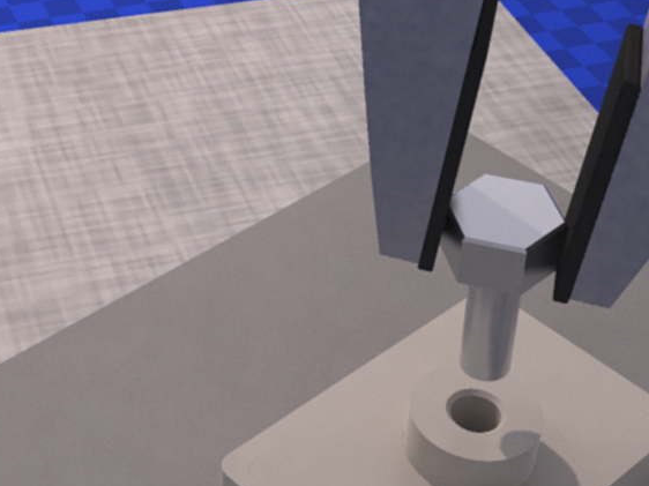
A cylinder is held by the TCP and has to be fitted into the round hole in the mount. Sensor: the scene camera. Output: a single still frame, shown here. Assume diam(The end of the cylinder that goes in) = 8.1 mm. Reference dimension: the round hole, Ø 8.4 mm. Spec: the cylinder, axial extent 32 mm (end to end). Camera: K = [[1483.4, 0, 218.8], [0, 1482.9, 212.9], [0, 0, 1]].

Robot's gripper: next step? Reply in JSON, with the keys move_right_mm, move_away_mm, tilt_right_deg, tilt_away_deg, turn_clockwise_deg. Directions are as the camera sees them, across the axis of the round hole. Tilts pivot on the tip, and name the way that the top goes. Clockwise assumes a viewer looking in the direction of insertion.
{"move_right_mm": 0.2, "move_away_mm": -1.1, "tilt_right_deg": 3, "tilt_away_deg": 3, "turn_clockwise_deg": 0}
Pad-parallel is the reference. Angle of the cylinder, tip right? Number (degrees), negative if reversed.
+7
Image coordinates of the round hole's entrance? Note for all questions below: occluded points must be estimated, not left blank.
(476, 410)
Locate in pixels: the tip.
(484, 366)
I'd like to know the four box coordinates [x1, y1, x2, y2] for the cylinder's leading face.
[463, 351, 505, 381]
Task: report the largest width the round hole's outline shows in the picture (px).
52 px
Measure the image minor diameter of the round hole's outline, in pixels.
36 px
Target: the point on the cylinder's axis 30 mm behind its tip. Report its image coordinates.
(503, 223)
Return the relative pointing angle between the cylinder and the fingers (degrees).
7°
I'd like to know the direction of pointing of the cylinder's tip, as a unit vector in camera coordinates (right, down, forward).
[0.02, 0.76, 0.65]
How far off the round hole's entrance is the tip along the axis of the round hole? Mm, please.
9.0 mm
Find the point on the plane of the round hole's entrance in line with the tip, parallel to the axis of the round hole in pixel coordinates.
(476, 405)
